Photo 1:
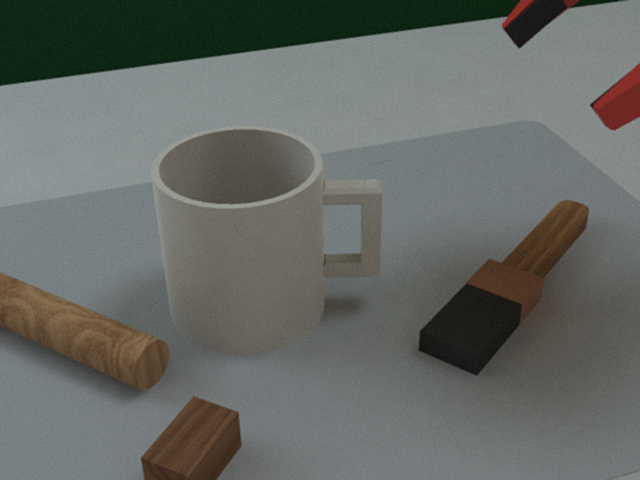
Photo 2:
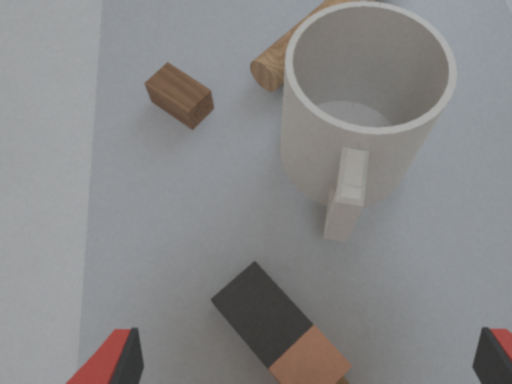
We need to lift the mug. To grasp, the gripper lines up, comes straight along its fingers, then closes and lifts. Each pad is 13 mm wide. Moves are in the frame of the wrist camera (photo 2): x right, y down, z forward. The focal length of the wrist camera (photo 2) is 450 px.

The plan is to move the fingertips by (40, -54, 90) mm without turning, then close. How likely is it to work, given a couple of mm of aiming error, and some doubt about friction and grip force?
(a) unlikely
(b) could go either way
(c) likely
b

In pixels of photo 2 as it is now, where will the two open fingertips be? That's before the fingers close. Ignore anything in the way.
(281, 158) and (467, 156)

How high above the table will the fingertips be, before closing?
69 mm

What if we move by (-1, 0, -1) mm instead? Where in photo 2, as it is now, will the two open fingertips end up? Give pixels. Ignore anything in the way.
(134, 348) and (472, 348)

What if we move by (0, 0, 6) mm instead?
(147, 338) and (464, 338)

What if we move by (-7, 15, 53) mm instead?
(160, 337) and (386, 336)

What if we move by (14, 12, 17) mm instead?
(205, 366) and (496, 367)

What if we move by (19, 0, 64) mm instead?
(230, 290) and (443, 289)

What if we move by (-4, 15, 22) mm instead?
(146, 371) and (425, 371)

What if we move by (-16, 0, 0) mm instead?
(79, 346) and (413, 346)
